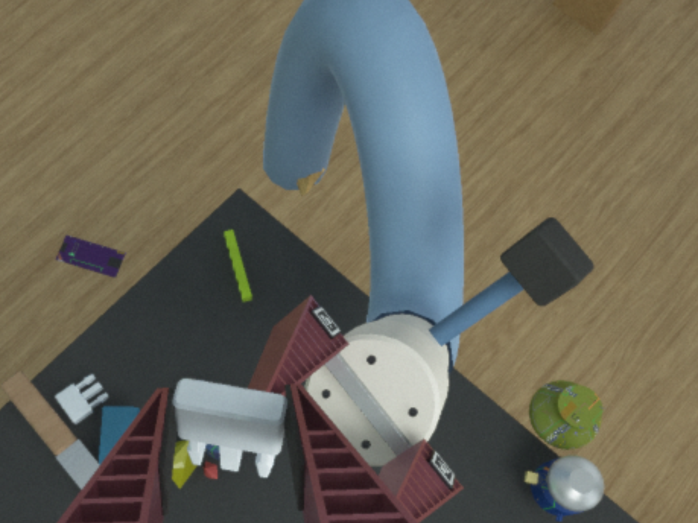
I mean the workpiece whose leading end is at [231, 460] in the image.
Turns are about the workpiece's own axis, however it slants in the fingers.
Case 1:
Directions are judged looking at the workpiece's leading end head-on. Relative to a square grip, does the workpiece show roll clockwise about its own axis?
no
